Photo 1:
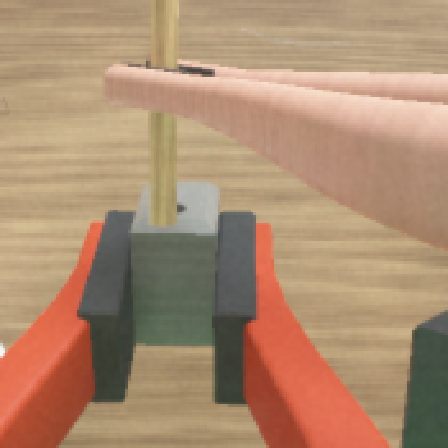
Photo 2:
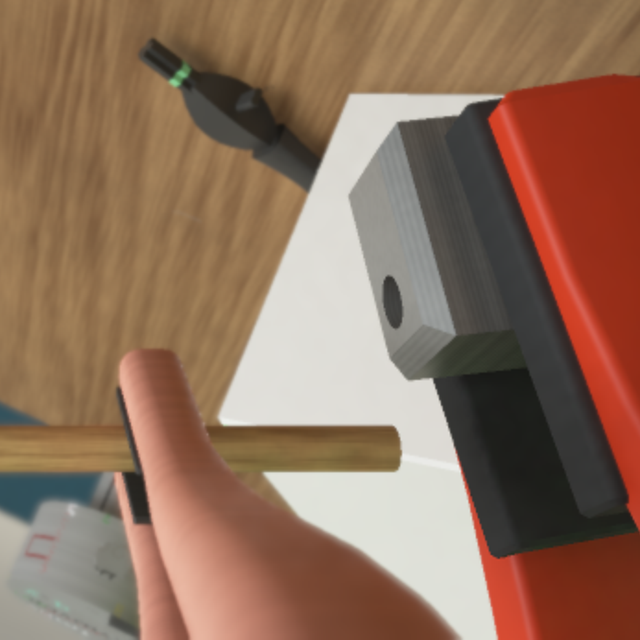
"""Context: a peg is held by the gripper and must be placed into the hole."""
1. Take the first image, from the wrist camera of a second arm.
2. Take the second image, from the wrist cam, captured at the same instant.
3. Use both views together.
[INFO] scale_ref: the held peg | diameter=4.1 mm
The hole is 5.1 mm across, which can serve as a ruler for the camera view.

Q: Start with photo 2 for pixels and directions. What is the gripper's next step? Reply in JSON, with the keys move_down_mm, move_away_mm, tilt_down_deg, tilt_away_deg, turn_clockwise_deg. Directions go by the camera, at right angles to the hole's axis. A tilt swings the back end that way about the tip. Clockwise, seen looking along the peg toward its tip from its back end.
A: {"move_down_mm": -13.3, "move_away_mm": 3.1, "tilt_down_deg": 6, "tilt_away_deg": -1, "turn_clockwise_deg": 0}
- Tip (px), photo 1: [162, 222]
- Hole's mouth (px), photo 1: [171, 208]
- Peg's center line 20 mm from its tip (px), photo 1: [163, 94]
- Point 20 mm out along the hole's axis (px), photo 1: [169, 94]
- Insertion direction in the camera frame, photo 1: [-0.01, 0.91, 0.41]
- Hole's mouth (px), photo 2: [392, 302]
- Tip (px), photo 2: [393, 448]
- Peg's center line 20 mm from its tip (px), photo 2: [172, 448]
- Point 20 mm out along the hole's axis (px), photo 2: [183, 325]
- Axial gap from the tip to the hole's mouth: 3.2 mm
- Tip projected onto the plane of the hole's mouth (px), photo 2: [428, 444]
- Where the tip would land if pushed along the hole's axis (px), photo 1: [163, 241]
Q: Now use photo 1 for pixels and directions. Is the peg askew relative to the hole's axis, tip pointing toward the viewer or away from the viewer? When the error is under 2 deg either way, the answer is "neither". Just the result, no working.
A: Toward
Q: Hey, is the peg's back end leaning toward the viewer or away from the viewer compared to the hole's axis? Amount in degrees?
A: 6 deg away
